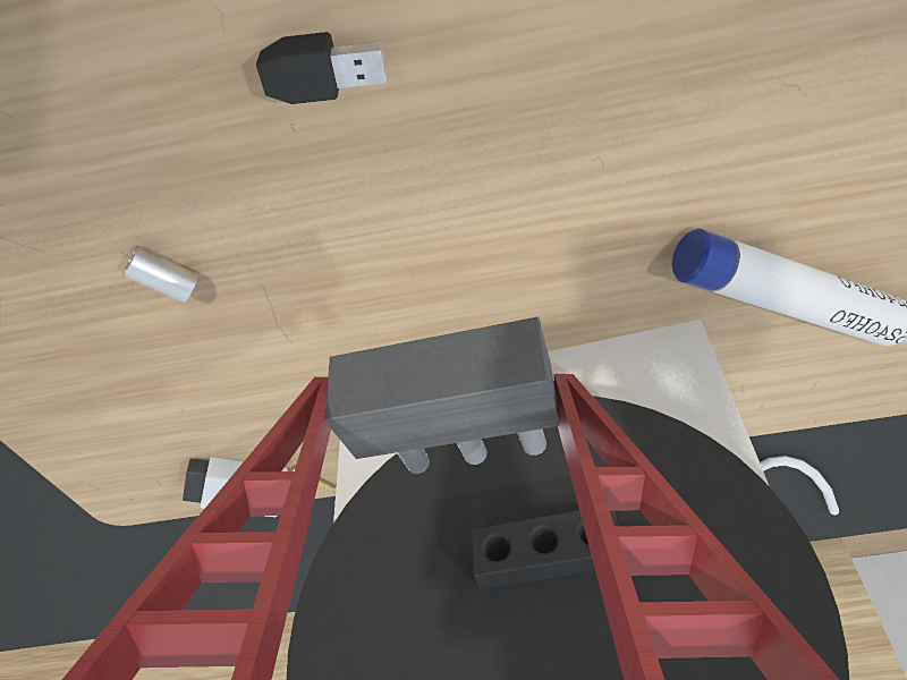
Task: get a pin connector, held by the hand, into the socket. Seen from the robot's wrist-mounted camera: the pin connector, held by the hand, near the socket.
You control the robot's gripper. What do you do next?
Tilt the pin connector's rear end 6° away from the camera, pivoting on its leading end. Move the pin connector 7 mm right. Then guide it straight in.
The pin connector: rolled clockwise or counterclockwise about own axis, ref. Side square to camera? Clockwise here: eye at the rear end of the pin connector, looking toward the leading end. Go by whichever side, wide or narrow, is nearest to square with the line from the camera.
Clockwise
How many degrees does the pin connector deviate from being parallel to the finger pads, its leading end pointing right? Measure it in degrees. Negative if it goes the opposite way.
+15
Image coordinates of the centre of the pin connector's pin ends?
x=475, y=453
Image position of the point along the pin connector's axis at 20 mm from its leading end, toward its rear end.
x=450, y=404
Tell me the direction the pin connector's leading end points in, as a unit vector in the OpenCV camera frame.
[0.25, 0.57, 0.78]
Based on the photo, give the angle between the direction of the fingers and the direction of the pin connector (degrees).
65
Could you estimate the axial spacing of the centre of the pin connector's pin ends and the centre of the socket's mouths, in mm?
45
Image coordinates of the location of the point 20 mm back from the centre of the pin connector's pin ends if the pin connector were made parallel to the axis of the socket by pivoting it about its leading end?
x=449, y=395
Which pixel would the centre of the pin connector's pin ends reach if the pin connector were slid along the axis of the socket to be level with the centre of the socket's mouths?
x=518, y=548
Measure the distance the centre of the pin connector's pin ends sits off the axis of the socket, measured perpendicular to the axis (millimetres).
7
